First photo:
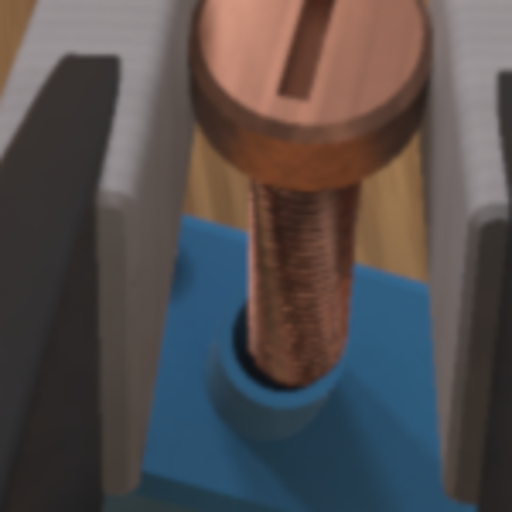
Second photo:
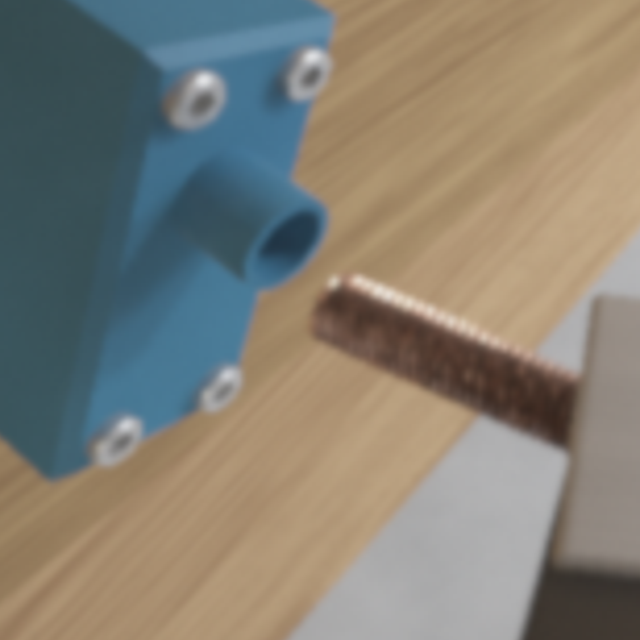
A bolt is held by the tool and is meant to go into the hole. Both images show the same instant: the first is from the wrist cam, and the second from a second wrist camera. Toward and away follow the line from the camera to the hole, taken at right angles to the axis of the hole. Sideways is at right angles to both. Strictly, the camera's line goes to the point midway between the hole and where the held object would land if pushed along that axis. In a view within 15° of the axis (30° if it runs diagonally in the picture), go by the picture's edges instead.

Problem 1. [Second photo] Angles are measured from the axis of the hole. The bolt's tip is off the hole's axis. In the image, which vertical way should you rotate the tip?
Up
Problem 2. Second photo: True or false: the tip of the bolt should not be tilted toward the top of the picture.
False
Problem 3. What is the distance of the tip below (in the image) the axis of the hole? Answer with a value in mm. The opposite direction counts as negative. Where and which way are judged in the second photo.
2
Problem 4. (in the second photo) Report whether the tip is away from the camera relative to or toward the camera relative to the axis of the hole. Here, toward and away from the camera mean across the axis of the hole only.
Toward
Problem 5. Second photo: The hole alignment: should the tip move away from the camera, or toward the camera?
Away
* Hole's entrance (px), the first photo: (284, 338)
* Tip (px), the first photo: (298, 339)
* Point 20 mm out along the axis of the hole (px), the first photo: (321, 261)
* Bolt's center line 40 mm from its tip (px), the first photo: (310, 58)
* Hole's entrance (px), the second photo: (288, 245)
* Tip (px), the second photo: (331, 306)
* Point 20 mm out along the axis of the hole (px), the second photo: (424, 346)
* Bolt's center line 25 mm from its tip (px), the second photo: (538, 397)
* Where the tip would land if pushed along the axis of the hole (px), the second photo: (267, 257)
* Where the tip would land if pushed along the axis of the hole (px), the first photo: (281, 371)
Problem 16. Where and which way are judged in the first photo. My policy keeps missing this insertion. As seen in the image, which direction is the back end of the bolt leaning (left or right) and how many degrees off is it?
Left, 10 degrees
